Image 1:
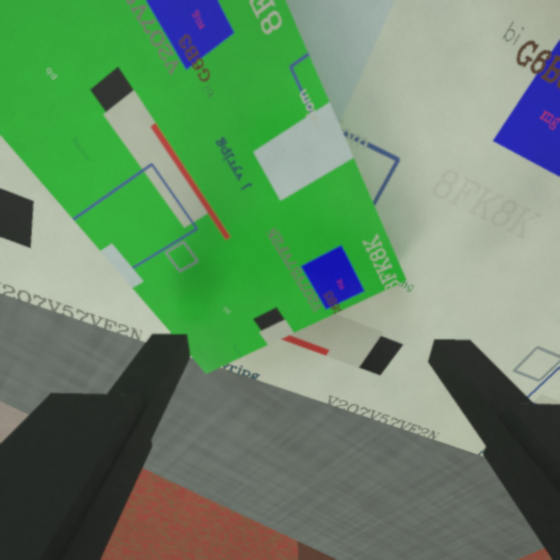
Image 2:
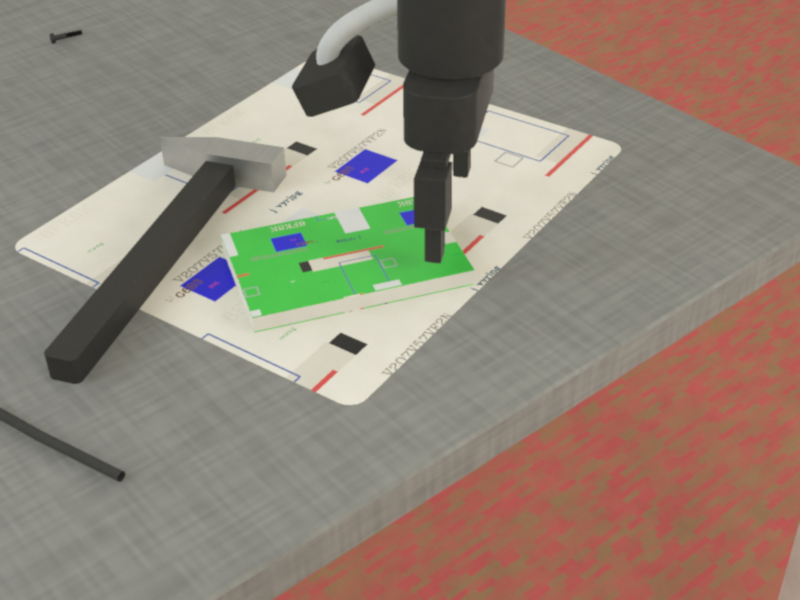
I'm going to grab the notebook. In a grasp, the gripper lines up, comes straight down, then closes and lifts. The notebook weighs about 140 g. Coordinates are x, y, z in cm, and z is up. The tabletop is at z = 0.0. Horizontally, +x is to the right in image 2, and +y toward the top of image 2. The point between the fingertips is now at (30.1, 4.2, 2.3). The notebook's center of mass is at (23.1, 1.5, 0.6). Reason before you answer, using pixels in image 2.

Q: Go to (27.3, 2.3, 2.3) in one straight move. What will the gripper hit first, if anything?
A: Path of the gripper's tip: (448, 214) to (407, 230)
Height above the table: 2.3 cm to 2.3 cm
Nothing is in the way.
Answer: Nothing
